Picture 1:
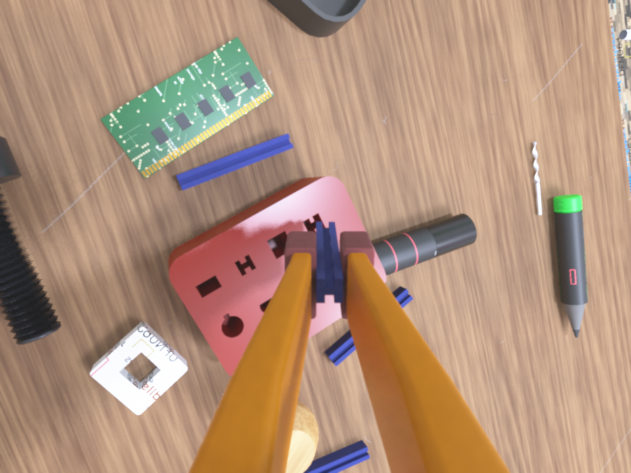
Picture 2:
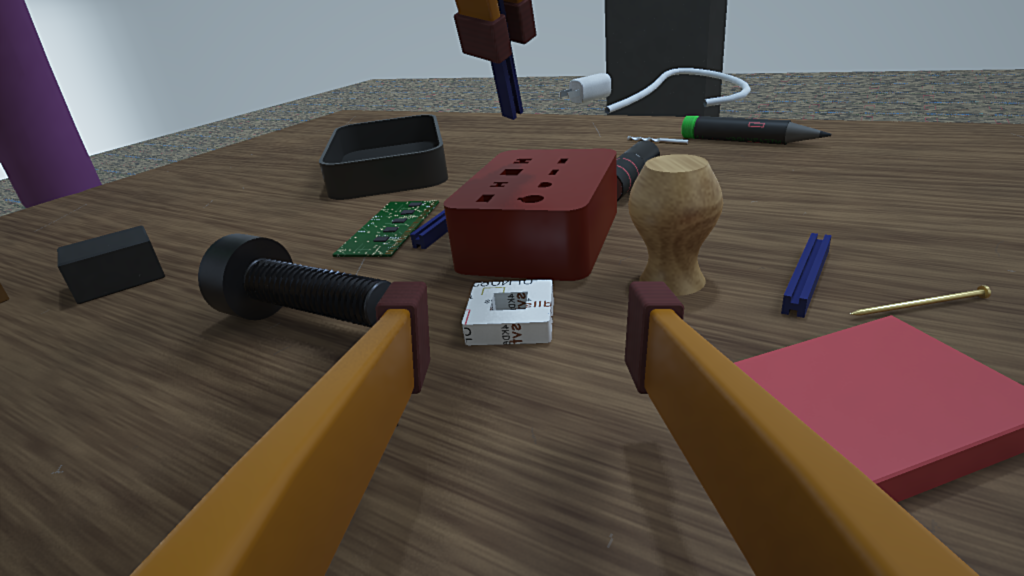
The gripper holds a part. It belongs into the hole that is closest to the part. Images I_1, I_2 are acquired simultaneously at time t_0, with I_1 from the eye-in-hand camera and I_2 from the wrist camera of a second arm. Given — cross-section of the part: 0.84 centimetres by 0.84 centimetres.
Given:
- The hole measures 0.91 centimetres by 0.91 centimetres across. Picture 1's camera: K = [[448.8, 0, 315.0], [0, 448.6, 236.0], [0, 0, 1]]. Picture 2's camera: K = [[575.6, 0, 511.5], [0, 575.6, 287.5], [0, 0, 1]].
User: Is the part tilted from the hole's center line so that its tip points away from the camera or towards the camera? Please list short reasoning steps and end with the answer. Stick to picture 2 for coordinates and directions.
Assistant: If it were straight, the part would be seen about 79° from end-on
It's seen about 58° from end-on
Its rear end leans 79 - 58 = 21° towards the camera, so its tip points away from the camera
Final answer: away
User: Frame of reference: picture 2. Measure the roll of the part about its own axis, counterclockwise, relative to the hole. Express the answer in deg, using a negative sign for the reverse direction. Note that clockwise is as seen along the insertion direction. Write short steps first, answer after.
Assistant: Across its tip, its midline runs from (507, 118) to (517, 109)
Matched to the hole, that would run from (510, 118) to (514, 109)
So it's rolled about 26° clockwise
Final answer: -26
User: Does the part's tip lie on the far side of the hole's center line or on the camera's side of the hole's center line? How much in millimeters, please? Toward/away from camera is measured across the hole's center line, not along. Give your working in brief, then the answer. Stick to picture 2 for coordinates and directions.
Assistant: Picture 2: tip at (512, 114), hole at (522, 161)
Picture 1: tip at (325, 230), hole at (314, 225)
Let g be the gap along the axis, d the offset away from picture 2's camera, and s the offset to the right in picture 2
s ≈ -2.8 mm
In picture 2 it looks 25.5 mm out along the axis: 0.96 g + 0.27 d = 25.5
In picture 1 it looks 1.1 mm across the axis (down is positive): -0.88 d + 0.47 s = 1.1
Solving: g = 27.3 mm, d = -2.7 mm
Final answer: camera's side, 2.7 mm
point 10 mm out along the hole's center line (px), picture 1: (321, 227)
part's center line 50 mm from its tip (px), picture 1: (328, 273)
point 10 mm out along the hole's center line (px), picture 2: (520, 143)
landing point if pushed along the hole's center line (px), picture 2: (517, 162)
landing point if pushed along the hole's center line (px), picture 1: (307, 225)
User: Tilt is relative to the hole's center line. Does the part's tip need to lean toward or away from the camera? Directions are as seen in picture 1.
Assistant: It needs to lean toward the camera.
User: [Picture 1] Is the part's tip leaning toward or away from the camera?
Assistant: It's leaning away from the camera.
